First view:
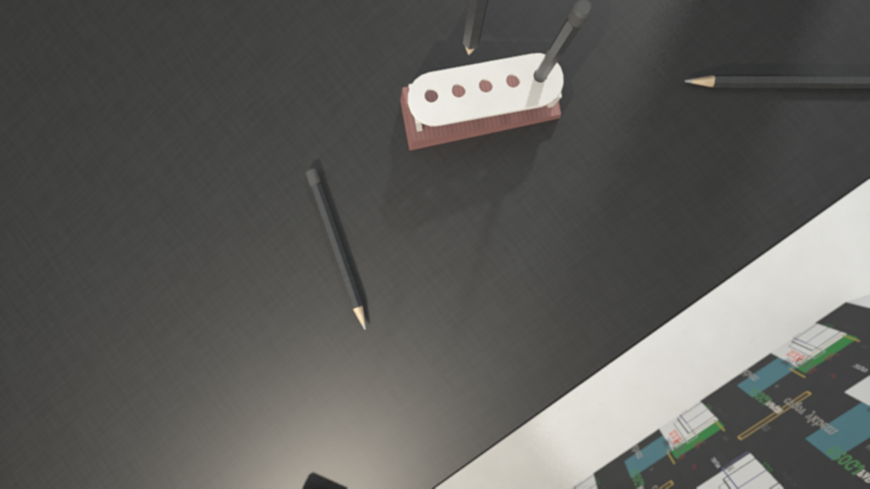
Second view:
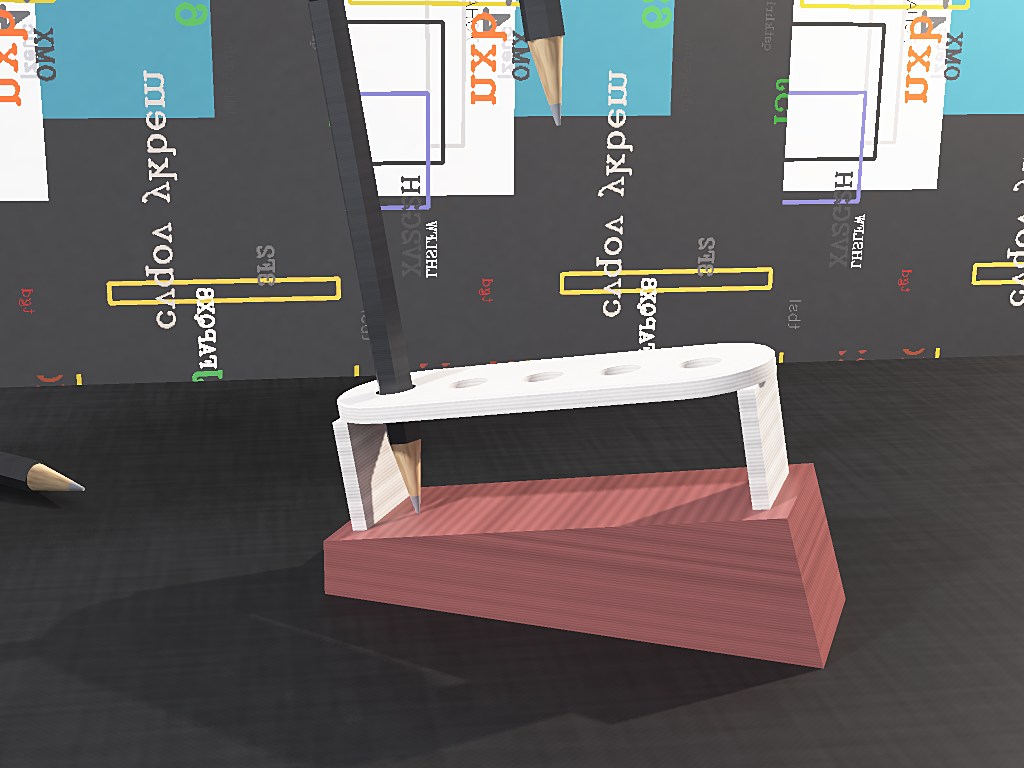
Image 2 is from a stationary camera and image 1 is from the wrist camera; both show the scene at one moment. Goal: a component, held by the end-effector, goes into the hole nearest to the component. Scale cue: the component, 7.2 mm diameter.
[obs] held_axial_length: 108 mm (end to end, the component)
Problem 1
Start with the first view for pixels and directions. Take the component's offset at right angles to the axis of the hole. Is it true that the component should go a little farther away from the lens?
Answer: No

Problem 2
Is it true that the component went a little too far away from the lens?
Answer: Yes

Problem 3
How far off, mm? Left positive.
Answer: -2.0 mm

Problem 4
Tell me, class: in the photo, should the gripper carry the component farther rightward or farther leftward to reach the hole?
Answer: It should carry it farther leftward.

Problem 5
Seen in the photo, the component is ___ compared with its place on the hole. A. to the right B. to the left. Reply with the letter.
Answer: A
